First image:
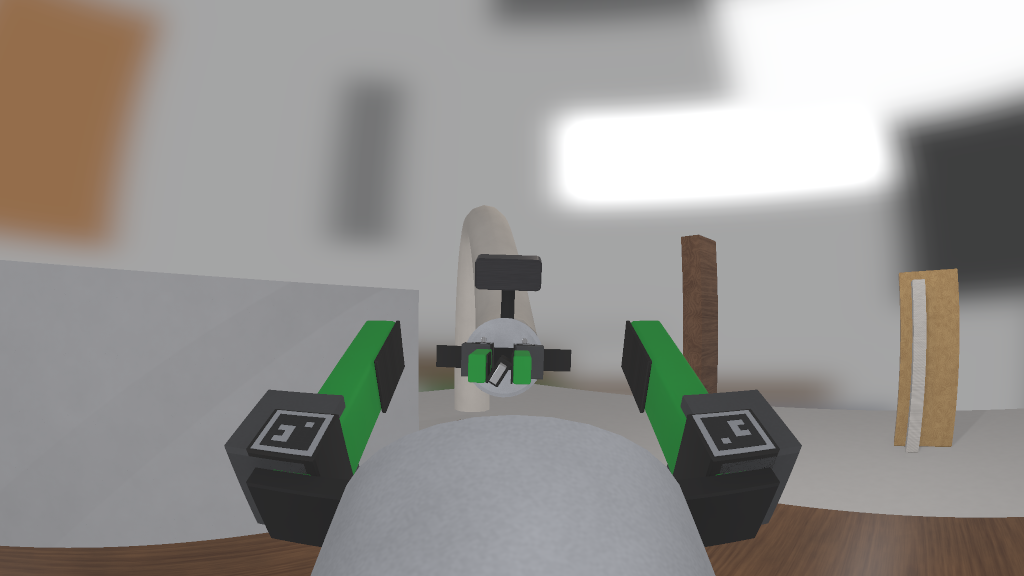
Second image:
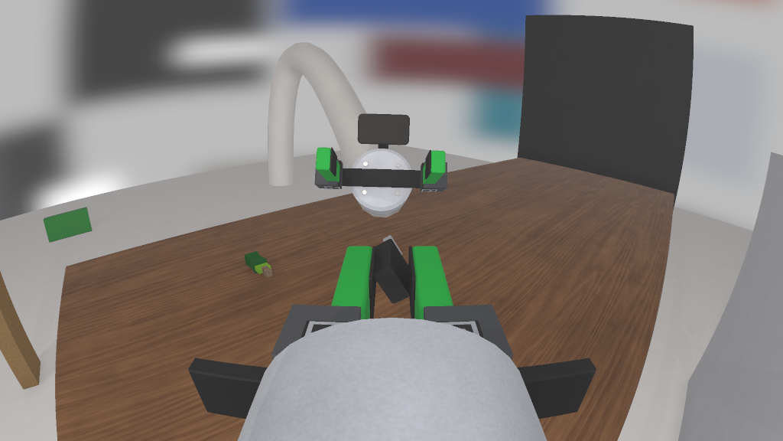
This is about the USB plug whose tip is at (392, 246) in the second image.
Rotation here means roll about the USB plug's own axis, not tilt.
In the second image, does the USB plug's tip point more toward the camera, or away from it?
Away
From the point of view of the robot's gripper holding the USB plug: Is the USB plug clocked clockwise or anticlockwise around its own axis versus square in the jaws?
Anticlockwise
